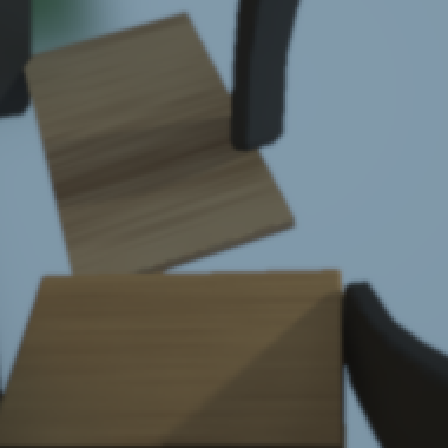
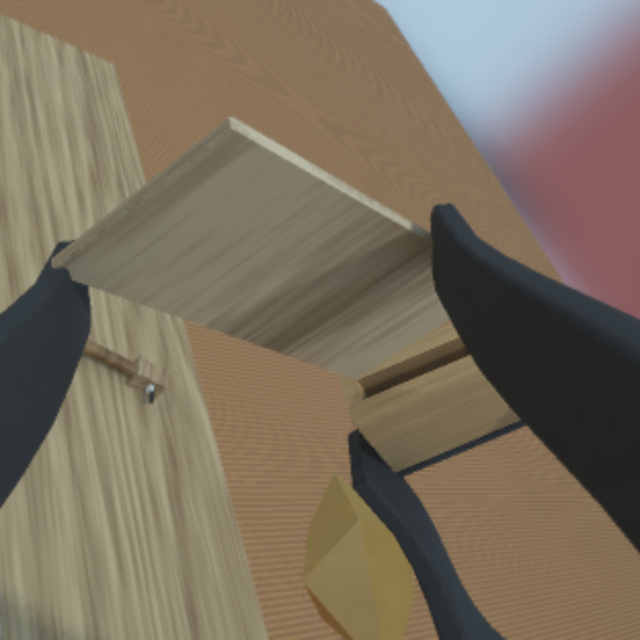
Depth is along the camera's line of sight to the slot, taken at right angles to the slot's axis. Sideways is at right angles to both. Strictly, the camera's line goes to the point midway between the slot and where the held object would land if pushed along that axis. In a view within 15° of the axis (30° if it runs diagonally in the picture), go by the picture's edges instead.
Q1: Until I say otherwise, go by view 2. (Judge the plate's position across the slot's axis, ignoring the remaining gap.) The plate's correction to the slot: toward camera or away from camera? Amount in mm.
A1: Toward camera, 1.8 mm.
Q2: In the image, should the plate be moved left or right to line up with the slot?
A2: Right
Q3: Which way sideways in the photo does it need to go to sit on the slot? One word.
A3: right
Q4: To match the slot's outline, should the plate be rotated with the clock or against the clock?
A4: against
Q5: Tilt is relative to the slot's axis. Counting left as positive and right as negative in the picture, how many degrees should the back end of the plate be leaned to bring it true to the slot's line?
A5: -21.6°
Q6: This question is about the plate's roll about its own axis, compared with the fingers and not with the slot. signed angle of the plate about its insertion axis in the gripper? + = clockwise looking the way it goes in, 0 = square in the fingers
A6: -6.6°
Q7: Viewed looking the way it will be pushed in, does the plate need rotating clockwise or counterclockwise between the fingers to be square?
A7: clockwise
